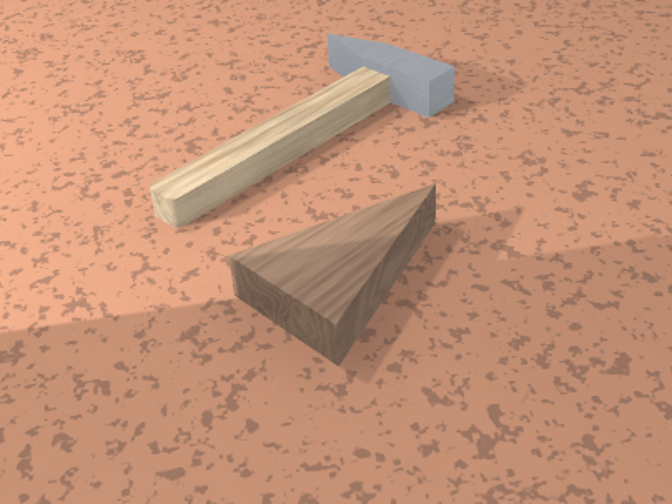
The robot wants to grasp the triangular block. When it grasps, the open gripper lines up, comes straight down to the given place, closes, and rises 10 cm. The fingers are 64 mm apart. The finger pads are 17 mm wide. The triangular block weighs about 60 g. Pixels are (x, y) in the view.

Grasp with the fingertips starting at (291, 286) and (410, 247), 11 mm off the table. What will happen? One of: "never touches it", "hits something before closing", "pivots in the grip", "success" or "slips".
hits something before closing
